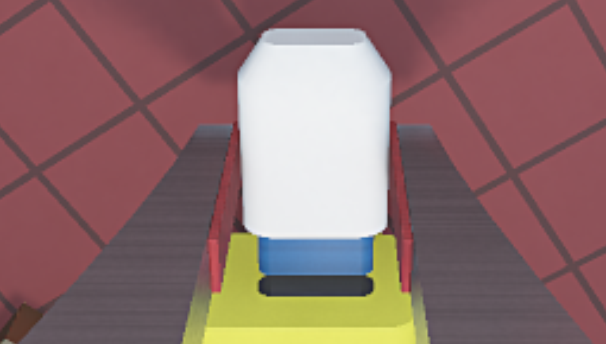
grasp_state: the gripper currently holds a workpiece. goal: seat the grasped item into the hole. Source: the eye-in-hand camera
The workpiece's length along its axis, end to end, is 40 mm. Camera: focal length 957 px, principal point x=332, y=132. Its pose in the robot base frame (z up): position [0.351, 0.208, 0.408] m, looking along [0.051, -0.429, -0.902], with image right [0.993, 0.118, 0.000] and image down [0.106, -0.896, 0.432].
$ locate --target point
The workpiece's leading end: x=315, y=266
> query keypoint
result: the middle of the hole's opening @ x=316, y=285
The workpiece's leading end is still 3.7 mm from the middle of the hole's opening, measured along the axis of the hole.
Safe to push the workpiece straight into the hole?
Yes. It's lined up and straight, so push it straight in.
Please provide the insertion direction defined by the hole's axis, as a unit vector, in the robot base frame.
[0.12, -0.99, 0.00]
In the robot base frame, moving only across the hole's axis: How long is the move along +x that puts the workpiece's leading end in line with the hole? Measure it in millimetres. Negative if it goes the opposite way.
0.0
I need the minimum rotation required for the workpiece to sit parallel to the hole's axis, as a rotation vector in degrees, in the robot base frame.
[0, 0, 0]
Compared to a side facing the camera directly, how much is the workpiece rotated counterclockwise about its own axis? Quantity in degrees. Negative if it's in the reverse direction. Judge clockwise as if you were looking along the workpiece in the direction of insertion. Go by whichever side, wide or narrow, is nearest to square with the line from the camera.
-1
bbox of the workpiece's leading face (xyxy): [259, 257, 372, 276]
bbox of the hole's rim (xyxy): [257, 274, 374, 296]
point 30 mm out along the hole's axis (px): x=314, y=121
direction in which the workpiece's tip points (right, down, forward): [0.00, 0.90, 0.43]
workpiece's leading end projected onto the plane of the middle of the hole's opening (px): x=316, y=285
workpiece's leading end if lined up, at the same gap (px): x=315, y=266
